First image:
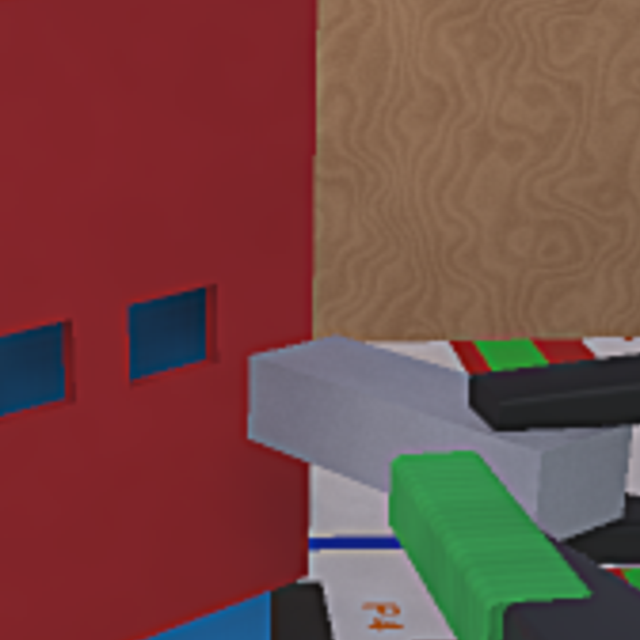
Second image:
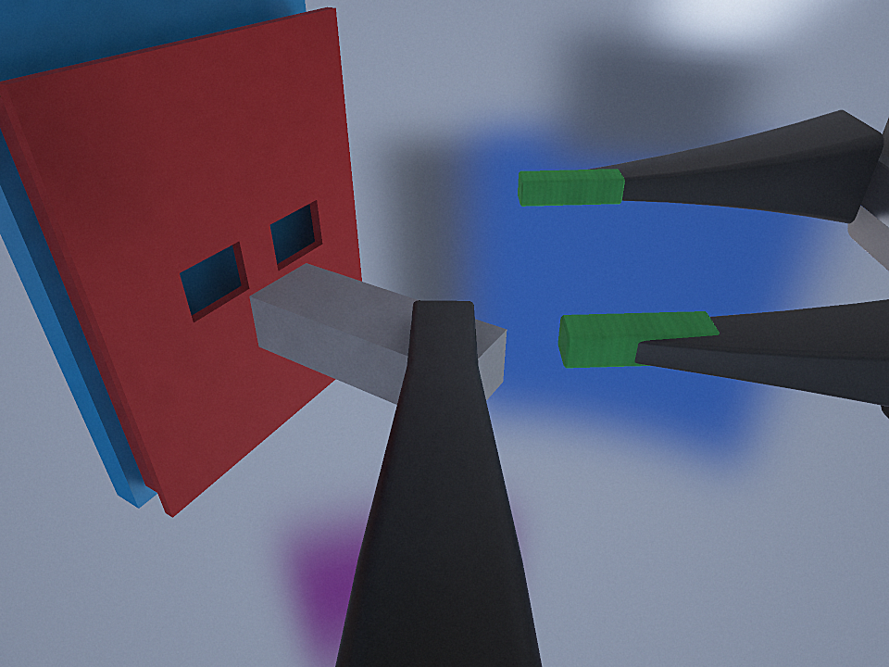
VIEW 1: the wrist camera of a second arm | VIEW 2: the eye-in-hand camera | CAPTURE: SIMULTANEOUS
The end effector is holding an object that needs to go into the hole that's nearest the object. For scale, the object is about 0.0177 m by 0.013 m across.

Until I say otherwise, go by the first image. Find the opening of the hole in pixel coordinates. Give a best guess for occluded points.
x=174, y=335
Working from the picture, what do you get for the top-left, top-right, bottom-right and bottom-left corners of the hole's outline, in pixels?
x=127, y=305, x=217, y=283, x=218, y=363, x=130, y=388
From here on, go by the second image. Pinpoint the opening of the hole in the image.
x=216, y=281
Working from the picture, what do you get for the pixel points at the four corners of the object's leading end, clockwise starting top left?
x=249, y=296, x=306, y=263, x=312, y=311, x=258, y=346
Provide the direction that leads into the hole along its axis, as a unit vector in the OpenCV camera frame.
[-0.85, -0.30, 0.43]
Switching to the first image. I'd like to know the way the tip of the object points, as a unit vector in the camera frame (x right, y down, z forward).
[-0.55, -0.26, 0.80]
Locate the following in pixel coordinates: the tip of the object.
x=292, y=386
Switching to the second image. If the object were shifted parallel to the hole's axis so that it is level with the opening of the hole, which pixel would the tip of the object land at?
x=205, y=275
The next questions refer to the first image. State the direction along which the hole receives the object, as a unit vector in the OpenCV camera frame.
[-0.55, -0.26, 0.80]
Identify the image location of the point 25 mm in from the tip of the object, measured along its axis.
x=418, y=429
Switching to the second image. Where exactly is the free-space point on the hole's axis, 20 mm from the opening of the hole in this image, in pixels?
x=276, y=303
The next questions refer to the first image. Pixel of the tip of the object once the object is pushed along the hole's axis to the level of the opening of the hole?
x=186, y=349
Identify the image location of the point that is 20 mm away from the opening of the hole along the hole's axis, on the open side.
x=257, y=363
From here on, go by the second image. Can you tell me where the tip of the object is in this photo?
x=282, y=304
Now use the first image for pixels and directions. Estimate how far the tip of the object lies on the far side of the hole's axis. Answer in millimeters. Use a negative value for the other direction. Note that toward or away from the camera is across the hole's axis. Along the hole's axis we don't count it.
4
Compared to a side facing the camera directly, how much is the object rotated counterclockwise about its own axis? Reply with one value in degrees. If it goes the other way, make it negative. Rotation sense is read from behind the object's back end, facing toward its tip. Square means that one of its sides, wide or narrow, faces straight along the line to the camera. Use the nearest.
25.0
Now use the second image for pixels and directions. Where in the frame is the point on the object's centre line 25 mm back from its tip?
x=371, y=337
